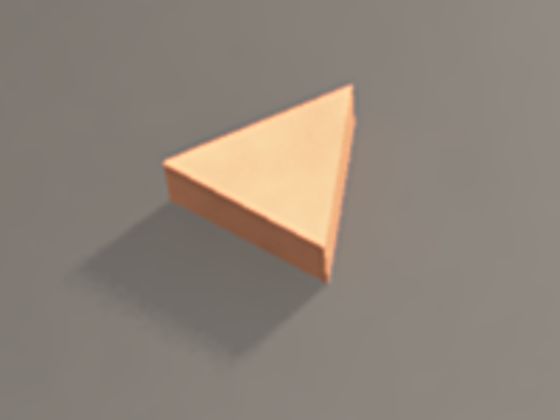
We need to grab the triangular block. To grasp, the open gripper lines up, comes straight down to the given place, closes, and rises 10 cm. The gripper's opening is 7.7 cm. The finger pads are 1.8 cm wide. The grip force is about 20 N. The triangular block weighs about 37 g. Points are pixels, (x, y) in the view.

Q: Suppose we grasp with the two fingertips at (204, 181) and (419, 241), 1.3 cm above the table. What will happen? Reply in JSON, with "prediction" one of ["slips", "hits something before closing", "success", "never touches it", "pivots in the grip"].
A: {"prediction": "hits something before closing"}
